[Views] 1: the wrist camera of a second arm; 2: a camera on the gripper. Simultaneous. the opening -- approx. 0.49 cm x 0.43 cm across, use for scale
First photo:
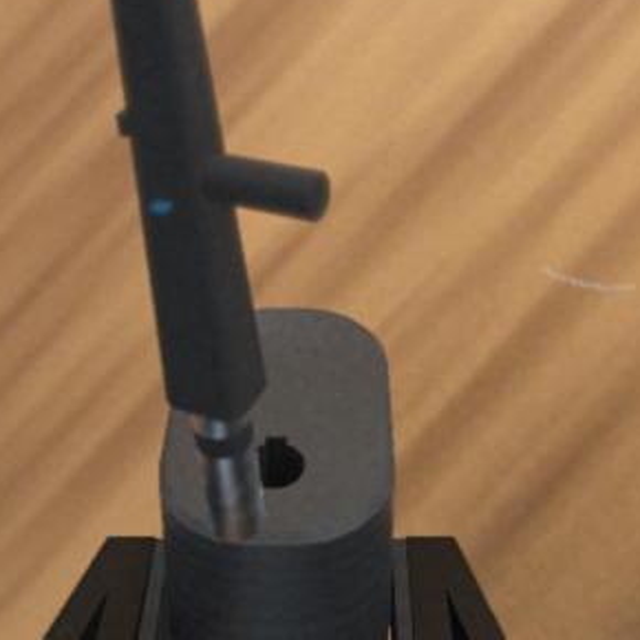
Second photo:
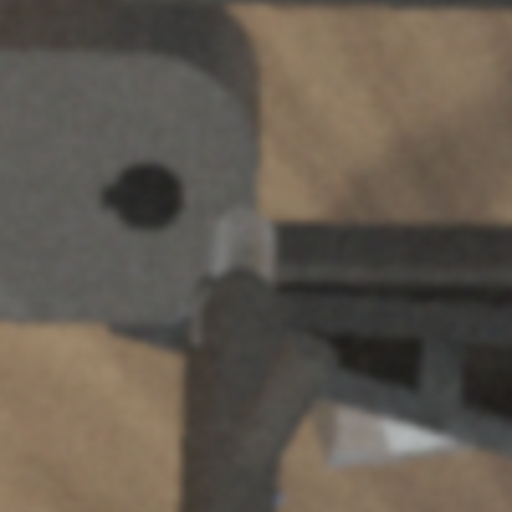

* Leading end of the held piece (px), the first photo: [238, 520]
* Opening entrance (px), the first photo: [274, 464]
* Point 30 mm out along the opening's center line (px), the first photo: [264, 91]
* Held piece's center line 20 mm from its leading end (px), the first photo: [197, 271]
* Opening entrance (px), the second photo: [147, 197]
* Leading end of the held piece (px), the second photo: [243, 237]
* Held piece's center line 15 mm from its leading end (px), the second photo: [235, 367]
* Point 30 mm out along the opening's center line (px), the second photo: [110, 427]
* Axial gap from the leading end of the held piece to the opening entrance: 0.8 mm
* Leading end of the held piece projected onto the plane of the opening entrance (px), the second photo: [243, 232]
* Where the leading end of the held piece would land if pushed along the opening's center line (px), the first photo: [238, 529]

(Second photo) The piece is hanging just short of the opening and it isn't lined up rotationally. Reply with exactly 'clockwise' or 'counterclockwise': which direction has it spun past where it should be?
clockwise

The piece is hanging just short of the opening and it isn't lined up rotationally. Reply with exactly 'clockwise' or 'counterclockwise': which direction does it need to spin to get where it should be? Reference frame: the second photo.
counterclockwise

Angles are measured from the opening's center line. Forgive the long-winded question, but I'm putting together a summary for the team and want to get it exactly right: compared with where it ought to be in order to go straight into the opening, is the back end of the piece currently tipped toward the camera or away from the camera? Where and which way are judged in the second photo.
Away

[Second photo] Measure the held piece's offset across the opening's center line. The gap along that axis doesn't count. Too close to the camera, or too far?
Too far.

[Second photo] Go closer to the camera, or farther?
Closer.

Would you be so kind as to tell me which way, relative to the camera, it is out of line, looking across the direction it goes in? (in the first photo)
Toward the camera

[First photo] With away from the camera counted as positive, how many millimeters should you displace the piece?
5.5 mm
